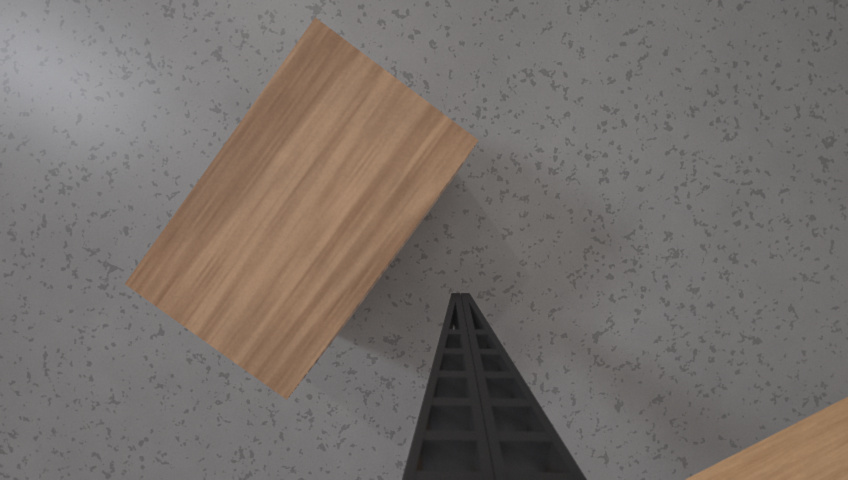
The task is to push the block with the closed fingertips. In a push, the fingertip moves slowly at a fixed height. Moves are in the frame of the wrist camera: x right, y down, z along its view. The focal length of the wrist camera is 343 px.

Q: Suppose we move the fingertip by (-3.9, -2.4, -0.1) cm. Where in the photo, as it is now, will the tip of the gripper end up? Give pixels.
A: (346, 235)

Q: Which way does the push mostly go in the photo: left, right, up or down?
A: left

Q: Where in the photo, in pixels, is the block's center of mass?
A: (328, 215)

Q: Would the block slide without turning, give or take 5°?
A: Yes.

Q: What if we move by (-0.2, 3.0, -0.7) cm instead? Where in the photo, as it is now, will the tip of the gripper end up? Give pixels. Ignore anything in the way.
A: (454, 402)

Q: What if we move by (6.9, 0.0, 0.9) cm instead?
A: (640, 299)
